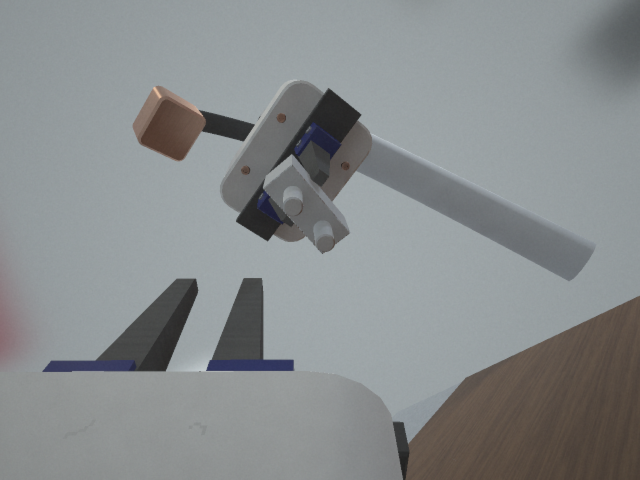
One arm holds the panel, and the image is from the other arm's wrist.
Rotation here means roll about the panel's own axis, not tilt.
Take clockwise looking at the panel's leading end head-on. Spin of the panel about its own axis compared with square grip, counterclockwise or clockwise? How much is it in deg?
Clockwise, 14 degrees

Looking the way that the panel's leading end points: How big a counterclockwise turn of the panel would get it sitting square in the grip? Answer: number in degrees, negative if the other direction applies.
-14

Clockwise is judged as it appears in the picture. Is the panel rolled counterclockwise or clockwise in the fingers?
Clockwise

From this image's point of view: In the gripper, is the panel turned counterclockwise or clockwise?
Clockwise
